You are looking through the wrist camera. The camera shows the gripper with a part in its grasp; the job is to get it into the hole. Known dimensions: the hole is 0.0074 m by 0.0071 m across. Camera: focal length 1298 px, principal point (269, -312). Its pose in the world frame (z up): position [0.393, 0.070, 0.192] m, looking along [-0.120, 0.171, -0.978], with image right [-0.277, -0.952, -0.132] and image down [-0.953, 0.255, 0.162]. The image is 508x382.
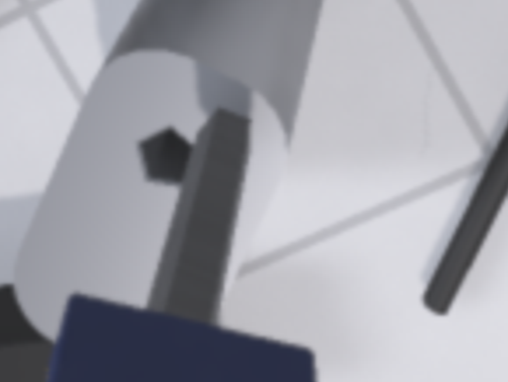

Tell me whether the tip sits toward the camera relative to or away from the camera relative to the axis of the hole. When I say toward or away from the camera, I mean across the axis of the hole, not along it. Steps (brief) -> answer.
Tip at (226, 134), hole at (168, 158)
Gap along the axis ≈ 2.2 mm
Pushed straight in, it lands at (229, 125)
Its miss has a component of 53.1 px toward the camera
Scale that way ≈ 7.54 px/mm
Offset = 53.1 / 7.54 = 7.0 mm
Answer: Toward
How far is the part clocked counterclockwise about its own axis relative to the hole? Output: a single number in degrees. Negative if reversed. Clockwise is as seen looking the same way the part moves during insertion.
21
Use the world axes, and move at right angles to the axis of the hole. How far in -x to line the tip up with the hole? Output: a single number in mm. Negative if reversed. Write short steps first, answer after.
Move right ≈ -5.6 mm, along [-0.58, -0.82, 0.00]
Move away from the camera ≈ 7.0 mm, along [-0.82, 0.58, 0.00]
x: -5.6 × -0.58 + 7.0 × -0.82 = -2.5 mm
Answer: 2.5
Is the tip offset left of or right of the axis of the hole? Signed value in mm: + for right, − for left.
5.6
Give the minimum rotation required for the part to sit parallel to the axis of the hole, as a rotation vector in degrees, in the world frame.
[-4, -3, 0]
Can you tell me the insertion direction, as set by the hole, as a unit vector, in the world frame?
[0.00, 0.00, -1.00]
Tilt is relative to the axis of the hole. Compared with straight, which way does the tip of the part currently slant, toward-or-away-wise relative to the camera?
Away from the camera
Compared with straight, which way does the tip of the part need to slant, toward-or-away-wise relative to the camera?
Toward the camera
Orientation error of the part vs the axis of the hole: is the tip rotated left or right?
Left
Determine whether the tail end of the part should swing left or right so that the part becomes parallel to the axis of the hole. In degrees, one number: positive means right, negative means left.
-2
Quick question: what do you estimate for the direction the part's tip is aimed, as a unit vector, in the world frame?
[-0.04, 0.07, -1.00]
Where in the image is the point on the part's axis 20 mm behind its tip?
(206, 220)
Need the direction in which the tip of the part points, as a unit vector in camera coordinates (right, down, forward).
[0.07, -0.10, 0.99]
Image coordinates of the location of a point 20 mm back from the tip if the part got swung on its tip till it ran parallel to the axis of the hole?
(194, 231)
